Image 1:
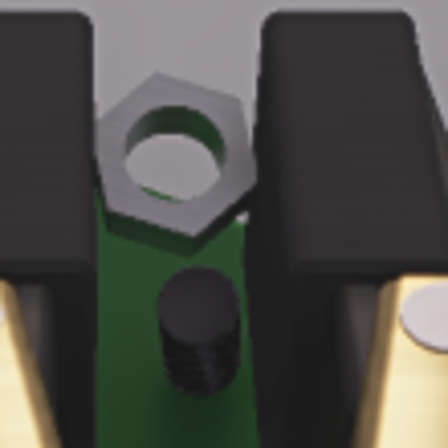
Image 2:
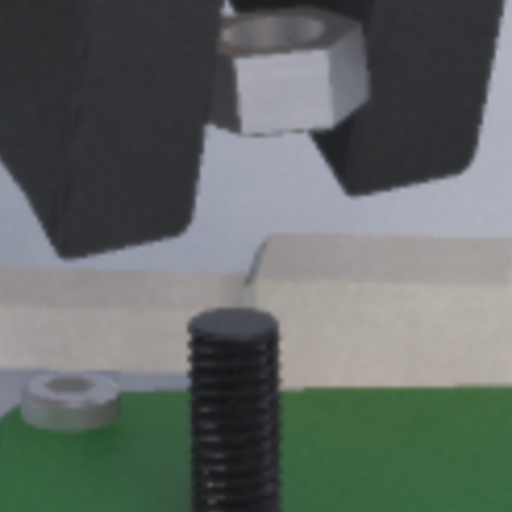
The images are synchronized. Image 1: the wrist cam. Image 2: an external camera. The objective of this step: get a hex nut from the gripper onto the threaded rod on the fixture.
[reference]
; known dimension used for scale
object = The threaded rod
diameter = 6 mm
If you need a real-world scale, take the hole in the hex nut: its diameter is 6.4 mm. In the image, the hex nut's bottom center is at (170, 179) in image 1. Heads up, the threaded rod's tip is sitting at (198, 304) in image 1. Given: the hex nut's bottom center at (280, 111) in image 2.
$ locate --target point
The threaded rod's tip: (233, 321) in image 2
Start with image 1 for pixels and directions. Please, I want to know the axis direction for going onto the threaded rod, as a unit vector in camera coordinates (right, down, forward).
[0.08, 0.34, 0.94]
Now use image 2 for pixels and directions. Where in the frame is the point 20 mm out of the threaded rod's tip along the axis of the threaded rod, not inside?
(230, 10)
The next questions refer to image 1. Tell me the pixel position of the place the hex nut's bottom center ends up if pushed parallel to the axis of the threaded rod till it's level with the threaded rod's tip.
(176, 247)
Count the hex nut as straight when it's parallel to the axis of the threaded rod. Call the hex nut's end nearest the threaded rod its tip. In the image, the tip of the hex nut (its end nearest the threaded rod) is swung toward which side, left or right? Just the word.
left
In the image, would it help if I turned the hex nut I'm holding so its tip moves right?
Yes
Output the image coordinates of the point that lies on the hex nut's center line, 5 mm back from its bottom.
(174, 153)
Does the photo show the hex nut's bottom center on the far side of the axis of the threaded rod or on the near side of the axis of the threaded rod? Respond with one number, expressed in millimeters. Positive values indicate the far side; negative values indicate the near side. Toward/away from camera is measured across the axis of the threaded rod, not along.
4.3
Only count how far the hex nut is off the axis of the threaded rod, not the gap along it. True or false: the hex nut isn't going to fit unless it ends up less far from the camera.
True
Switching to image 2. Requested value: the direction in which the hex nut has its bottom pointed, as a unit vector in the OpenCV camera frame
[0.09, 0.98, 0.17]
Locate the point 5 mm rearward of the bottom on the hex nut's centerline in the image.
(273, 33)
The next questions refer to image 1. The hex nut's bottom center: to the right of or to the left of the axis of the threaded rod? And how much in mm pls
1.3 mm left
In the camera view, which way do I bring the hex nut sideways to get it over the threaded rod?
To the right
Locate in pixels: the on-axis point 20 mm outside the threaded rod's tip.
(193, 213)
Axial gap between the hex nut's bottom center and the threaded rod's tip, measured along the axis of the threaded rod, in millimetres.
14.4 mm
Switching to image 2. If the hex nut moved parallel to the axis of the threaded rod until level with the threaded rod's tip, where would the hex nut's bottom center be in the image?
(282, 337)
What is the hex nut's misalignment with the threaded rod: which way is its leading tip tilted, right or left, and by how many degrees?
Right, 4 degrees
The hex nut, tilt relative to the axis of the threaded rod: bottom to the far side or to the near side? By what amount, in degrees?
2° to the far side
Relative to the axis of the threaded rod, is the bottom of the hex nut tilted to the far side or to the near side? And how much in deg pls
2° to the far side
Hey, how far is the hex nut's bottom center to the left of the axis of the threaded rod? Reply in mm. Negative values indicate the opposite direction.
-3.0
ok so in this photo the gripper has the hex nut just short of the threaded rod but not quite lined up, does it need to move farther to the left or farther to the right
farther to the left
